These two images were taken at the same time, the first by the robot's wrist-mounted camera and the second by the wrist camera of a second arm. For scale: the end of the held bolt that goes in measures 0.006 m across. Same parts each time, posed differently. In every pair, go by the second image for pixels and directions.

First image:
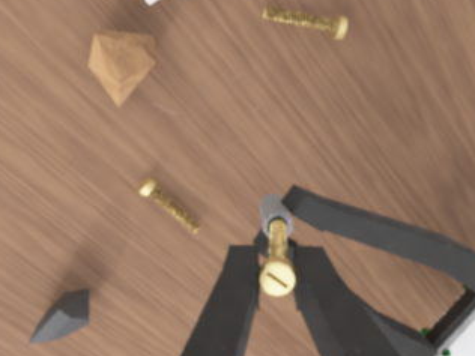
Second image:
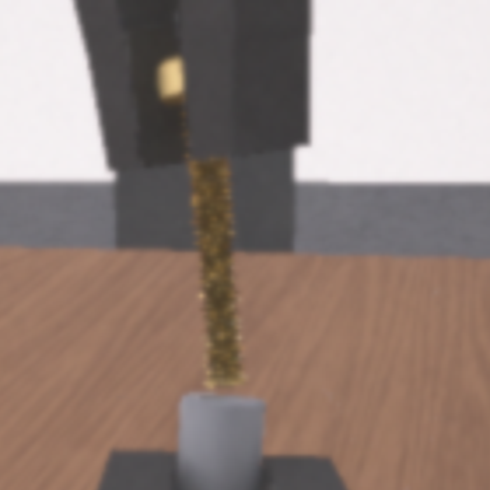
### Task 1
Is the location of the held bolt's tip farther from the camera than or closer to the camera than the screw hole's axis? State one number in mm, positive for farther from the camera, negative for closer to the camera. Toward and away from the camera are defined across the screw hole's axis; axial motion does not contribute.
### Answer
0.2

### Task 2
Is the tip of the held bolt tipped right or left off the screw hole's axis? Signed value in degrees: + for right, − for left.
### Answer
8
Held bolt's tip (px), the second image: (226, 385)
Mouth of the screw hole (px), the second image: (223, 397)

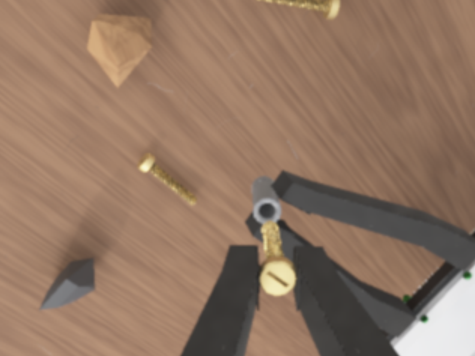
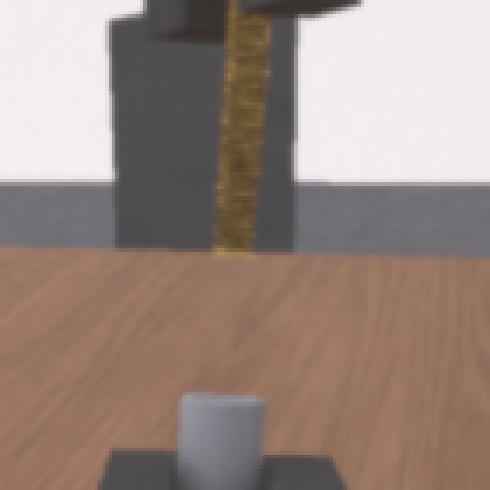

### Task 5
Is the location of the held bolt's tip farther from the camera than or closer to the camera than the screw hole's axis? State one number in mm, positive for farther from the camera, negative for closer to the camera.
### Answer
0.0

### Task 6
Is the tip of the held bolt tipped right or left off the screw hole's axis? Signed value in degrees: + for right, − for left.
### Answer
0

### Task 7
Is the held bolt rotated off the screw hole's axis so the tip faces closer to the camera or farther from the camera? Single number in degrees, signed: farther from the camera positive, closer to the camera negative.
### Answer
0
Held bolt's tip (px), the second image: (233, 257)
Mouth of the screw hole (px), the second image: (223, 397)
